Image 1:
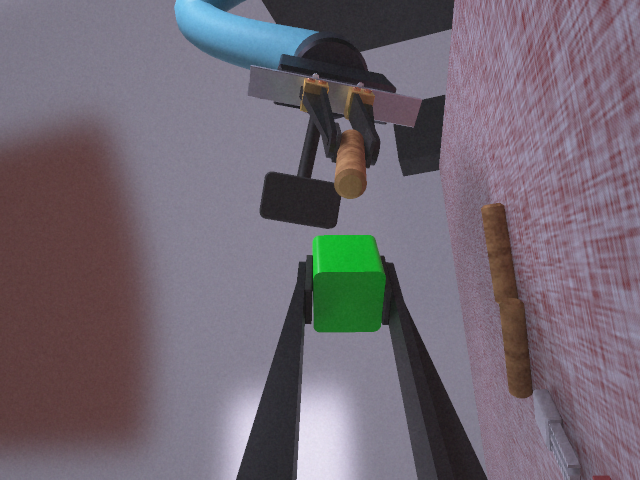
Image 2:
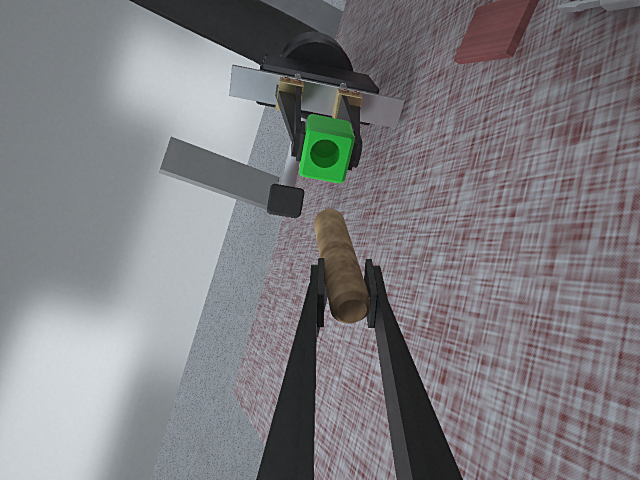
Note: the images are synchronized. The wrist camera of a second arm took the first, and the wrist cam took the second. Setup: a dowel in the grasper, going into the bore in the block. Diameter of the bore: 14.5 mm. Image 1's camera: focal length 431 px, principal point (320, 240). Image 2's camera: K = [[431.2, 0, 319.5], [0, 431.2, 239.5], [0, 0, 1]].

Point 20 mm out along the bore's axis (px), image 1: (337, 239)
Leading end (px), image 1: (350, 185)
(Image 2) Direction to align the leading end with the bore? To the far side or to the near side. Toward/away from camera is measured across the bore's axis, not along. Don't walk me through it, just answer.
Near side
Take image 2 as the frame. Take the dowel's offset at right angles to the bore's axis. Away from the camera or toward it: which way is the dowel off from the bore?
away
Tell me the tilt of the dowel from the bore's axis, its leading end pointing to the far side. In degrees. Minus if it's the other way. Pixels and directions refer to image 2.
-1
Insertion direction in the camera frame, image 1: [0.03, 0.51, -0.86]
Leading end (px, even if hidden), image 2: (328, 220)
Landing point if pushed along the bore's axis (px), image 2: (327, 195)
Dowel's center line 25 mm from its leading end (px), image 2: (336, 249)
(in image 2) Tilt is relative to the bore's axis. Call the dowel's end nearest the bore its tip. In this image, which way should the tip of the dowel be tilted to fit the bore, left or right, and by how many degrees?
Right, 5 degrees
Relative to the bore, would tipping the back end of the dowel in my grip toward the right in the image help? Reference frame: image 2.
No
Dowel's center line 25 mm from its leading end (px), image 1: (350, 165)
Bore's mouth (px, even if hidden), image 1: (340, 264)
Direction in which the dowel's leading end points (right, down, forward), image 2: [-0.10, -0.51, 0.86]
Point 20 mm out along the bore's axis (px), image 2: (325, 168)
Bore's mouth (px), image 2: (324, 153)
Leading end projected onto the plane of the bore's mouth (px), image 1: (357, 216)
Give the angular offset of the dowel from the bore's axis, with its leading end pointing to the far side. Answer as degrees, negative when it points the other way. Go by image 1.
-1
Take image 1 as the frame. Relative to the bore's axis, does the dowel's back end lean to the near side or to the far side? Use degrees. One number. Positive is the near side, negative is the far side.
-1
